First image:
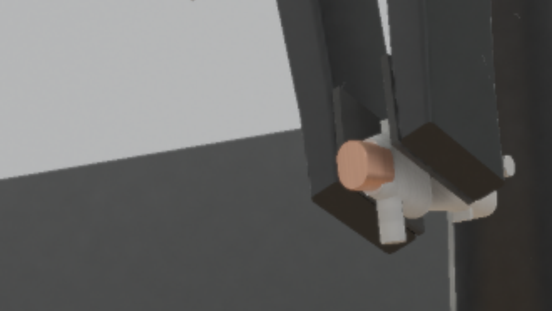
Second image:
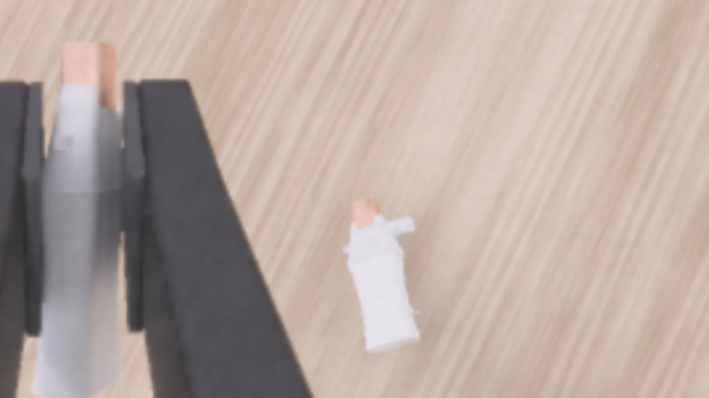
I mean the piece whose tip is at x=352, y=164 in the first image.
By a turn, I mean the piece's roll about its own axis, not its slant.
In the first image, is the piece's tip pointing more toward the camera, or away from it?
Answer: Toward
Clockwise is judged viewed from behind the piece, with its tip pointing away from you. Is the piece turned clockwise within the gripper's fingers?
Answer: No
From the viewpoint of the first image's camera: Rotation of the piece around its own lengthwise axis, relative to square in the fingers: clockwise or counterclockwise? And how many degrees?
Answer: Clockwise, 20 degrees
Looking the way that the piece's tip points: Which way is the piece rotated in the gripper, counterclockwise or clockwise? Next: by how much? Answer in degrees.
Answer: Counterclockwise, 20 degrees
